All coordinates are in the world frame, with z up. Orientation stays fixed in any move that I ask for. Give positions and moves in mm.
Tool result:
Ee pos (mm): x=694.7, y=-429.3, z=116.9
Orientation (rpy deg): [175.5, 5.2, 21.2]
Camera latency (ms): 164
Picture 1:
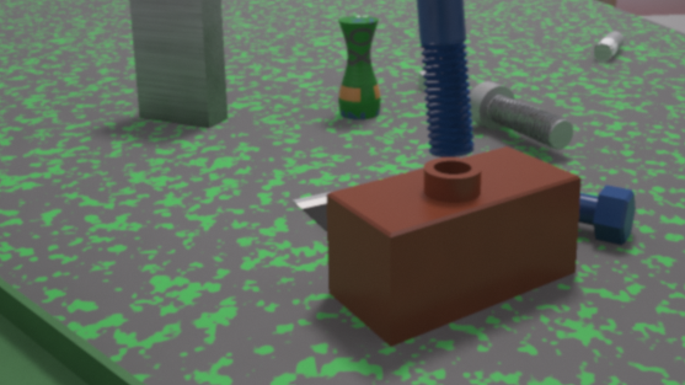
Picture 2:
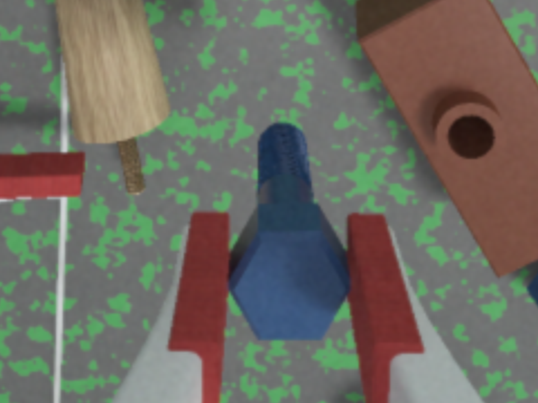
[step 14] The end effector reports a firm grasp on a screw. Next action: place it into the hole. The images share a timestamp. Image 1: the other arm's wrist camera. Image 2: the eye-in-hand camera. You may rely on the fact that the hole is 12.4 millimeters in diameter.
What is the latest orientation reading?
[175.5, 5.2, 21.2]
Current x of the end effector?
694.7
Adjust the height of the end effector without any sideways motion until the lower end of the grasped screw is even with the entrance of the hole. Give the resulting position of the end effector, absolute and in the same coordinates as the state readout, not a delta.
x=694.7, y=-429.3, z=93.3
